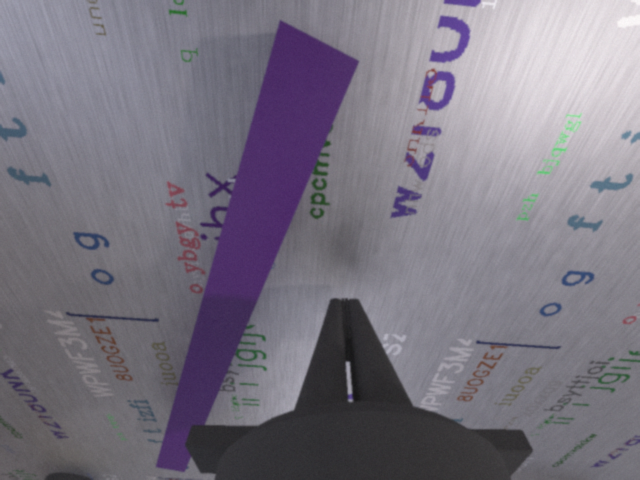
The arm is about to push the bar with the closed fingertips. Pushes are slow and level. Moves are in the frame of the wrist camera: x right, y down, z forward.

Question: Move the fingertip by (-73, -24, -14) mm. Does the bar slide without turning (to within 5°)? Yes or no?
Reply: No
